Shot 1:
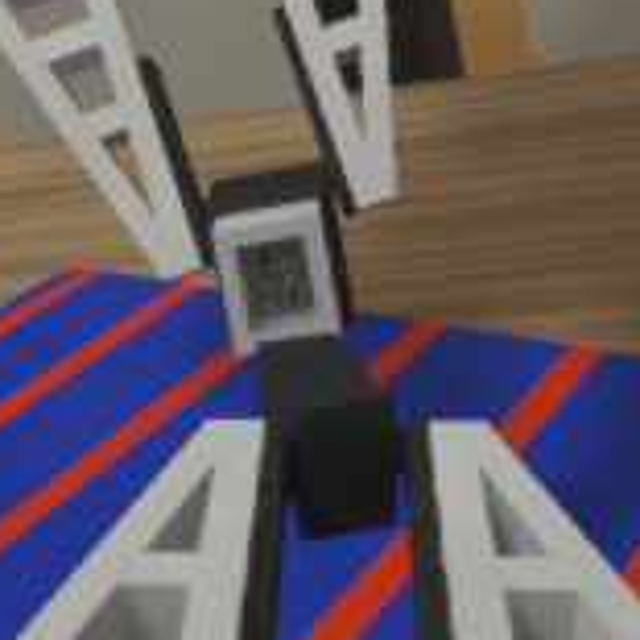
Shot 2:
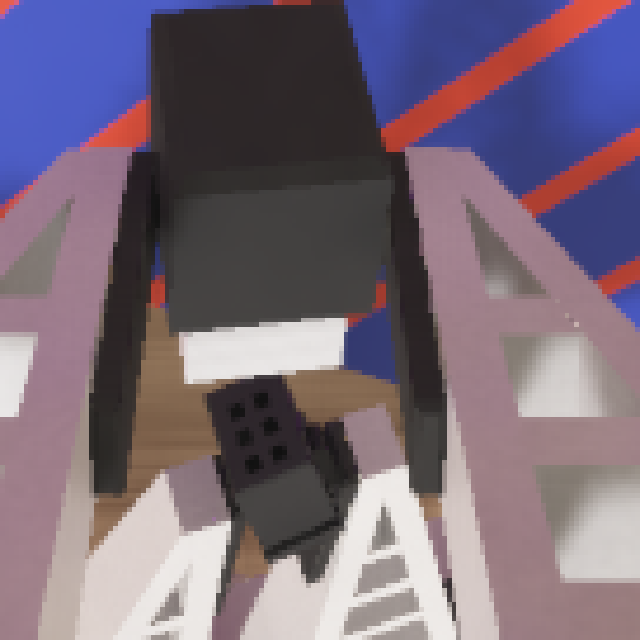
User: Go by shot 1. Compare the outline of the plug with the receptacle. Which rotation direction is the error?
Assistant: Clockwise
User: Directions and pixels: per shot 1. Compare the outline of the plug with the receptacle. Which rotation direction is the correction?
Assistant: Counterclockwise
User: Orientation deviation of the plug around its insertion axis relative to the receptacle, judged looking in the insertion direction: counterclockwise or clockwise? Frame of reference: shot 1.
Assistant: clockwise
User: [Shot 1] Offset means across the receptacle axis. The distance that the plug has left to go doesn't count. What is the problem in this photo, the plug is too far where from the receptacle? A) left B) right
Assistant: B
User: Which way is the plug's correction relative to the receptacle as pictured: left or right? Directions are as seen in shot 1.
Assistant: Left
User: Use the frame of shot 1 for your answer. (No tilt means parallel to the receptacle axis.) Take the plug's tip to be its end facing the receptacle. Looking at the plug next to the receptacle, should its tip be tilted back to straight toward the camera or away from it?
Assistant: Its tip should be tilted back away from the camera.
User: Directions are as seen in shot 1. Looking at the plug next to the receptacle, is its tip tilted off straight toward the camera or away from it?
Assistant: Its tip is tilted off toward the camera.
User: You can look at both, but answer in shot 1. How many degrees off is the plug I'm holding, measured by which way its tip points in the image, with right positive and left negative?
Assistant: -17°
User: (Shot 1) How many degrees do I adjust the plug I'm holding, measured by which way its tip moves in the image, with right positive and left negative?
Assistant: 17°
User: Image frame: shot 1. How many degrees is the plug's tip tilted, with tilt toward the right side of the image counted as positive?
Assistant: -17°
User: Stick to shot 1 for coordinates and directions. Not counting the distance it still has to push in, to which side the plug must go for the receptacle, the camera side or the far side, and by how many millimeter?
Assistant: To the camera side, 2.3 mm.
